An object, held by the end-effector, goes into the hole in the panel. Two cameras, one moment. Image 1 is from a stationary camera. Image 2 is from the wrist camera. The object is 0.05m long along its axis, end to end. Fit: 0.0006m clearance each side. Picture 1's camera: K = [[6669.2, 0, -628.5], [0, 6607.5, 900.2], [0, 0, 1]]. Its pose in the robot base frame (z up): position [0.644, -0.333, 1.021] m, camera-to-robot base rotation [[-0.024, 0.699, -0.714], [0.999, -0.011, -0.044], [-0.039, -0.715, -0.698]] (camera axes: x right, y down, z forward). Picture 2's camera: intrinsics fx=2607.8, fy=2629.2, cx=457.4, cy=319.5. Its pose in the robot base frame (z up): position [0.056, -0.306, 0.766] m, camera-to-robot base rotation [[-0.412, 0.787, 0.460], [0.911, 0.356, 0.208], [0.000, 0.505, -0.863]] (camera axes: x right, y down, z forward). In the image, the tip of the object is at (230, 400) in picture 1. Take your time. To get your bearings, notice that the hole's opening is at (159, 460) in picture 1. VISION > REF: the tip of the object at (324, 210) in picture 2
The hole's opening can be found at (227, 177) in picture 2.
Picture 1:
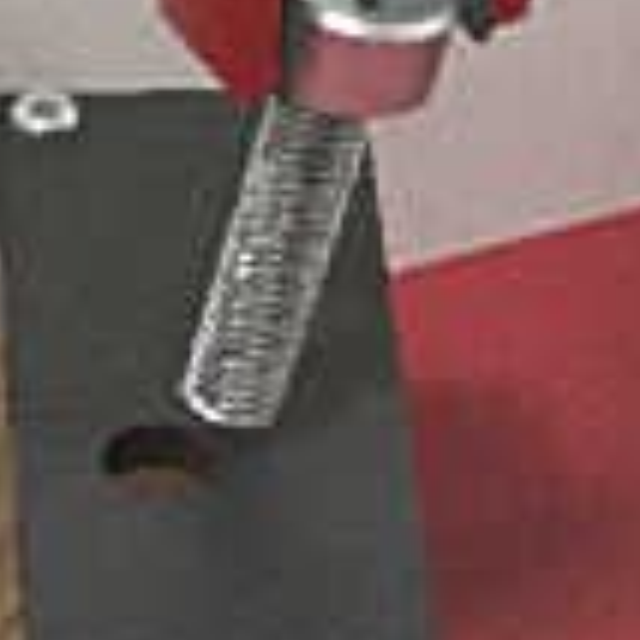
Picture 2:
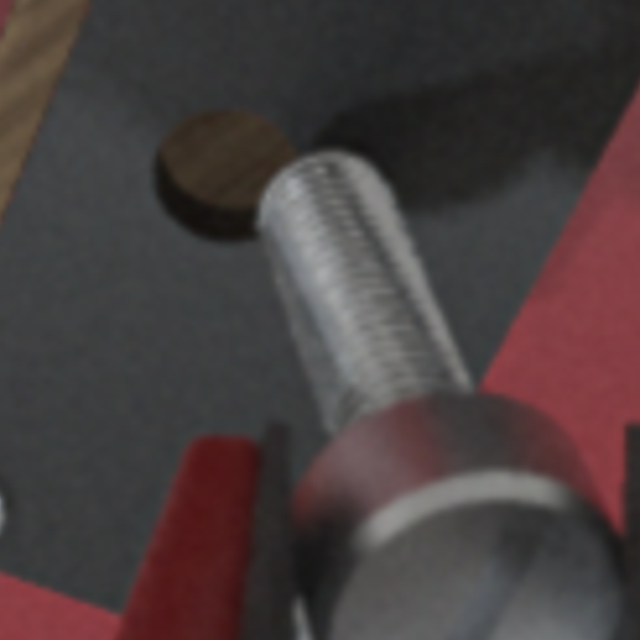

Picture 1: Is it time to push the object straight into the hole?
Not yet. Tilt the object's back end 11.2° left and 5.8° to the near side, pivoting on its leading end. Shift the object 7 mm left and 4 mm to the near side. Then push it straight in.
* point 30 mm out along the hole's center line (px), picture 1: (173, 221)
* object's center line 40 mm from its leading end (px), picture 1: (336, 62)
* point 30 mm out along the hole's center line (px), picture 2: (192, 391)
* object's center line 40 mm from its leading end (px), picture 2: (441, 524)
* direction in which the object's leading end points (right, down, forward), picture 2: [-0.22, -0.50, 0.84]
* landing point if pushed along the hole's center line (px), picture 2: (327, 178)
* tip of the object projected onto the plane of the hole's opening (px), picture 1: (227, 439)

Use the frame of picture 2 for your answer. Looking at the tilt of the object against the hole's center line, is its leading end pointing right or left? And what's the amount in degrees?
left, 12.6°

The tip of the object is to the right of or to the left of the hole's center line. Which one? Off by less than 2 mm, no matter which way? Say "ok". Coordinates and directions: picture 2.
right

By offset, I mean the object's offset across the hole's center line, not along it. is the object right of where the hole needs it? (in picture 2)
yes
